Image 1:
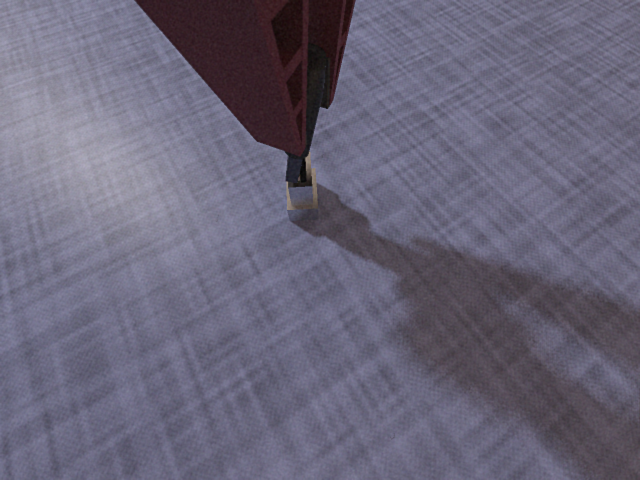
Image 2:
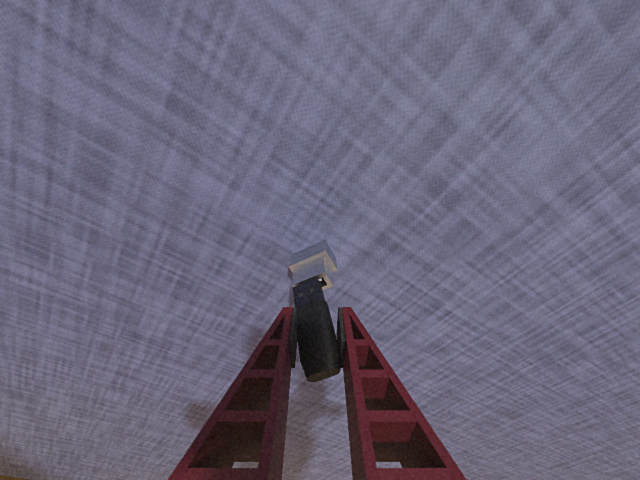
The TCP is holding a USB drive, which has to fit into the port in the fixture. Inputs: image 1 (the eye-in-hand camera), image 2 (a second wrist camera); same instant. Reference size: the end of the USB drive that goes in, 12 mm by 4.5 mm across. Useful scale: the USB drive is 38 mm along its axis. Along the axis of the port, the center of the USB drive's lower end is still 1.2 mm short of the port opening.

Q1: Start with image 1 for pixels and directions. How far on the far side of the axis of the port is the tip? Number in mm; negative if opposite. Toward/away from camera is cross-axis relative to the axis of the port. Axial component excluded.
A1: -1.3

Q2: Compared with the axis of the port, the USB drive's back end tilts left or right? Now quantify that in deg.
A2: right, 13°

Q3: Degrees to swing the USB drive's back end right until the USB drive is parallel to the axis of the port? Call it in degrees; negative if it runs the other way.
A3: -13

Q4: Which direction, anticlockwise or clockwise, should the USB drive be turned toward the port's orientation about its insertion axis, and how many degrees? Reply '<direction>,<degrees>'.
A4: anticlockwise,5

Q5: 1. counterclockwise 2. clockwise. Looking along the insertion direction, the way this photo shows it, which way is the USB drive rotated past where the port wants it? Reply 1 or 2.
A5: 2

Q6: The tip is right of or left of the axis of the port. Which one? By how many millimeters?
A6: left, 2.7 mm

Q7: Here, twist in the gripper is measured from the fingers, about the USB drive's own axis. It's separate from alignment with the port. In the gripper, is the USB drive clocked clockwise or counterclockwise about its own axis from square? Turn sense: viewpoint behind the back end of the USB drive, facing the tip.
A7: counterclockwise

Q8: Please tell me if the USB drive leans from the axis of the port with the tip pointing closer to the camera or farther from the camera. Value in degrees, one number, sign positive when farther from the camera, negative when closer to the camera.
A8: -4

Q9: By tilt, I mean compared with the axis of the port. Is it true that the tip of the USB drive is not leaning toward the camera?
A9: No
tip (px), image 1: (292, 170)
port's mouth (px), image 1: (299, 168)
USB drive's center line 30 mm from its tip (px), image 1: (306, 90)
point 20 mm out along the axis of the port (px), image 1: (294, 125)
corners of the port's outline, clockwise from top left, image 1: (292, 155), (305, 155), (306, 182), (293, 182)
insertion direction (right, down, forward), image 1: [0.01, 0.36, 0.93]
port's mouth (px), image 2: (312, 285)
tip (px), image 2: (306, 284)
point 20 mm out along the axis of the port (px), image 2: (311, 321)
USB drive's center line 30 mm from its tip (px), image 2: (319, 351)
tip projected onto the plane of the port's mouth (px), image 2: (306, 283)
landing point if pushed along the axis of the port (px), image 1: (292, 172)
